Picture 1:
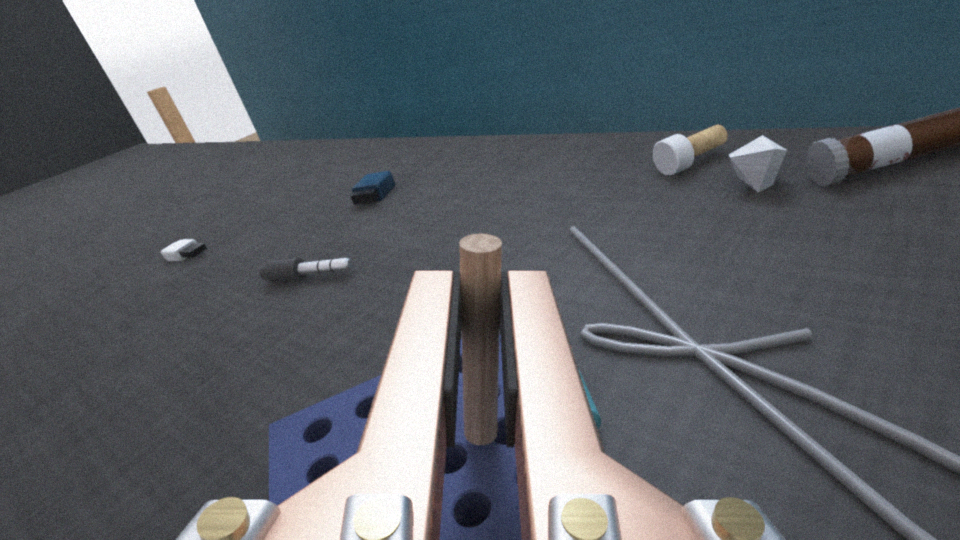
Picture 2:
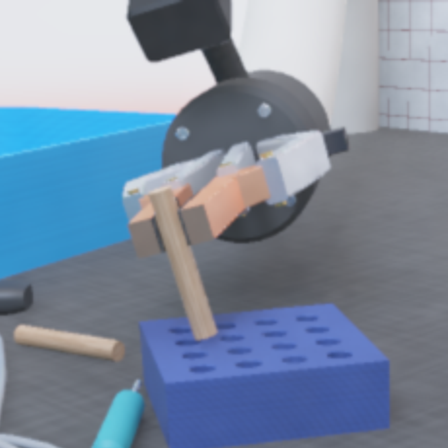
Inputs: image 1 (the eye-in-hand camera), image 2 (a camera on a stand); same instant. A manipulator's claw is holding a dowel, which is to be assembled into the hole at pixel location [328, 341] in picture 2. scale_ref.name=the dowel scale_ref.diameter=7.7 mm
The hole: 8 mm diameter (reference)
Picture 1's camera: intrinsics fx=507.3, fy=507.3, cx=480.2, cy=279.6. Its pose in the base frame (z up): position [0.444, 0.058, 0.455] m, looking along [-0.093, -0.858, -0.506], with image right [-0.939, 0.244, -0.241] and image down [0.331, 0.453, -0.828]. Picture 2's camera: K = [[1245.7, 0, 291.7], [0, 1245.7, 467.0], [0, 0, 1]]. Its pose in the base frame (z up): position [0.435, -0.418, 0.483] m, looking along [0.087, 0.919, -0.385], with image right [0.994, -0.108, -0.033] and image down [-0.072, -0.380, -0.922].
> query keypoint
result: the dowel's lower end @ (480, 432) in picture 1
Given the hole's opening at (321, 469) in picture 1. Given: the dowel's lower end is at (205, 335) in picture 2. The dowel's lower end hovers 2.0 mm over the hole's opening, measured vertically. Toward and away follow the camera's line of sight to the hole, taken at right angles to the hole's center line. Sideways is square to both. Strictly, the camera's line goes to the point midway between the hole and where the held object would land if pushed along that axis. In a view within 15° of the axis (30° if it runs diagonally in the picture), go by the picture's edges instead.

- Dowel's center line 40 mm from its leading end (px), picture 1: (480, 283)
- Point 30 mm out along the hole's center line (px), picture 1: (264, 377)
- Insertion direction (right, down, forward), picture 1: [0.24, 0.83, 0.51]
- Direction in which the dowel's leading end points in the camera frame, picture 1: [0.00, 0.86, 0.51]
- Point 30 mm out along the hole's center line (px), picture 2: (325, 249)
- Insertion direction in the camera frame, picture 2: [0.03, 0.92, 0.39]
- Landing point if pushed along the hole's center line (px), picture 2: (206, 341)
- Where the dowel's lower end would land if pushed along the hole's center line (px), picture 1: (482, 437)
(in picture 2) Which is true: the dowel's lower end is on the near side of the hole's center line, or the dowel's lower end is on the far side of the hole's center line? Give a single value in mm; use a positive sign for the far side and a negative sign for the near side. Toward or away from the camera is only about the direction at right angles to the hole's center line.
+6
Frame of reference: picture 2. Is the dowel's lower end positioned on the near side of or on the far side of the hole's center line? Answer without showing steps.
Far side
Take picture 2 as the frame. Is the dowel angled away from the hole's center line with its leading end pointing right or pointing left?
Right
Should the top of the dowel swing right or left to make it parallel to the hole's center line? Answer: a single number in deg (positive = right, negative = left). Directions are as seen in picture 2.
+14
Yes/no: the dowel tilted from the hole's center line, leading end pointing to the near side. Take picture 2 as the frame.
Yes
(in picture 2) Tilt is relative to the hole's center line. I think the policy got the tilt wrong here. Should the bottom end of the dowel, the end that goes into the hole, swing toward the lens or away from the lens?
away
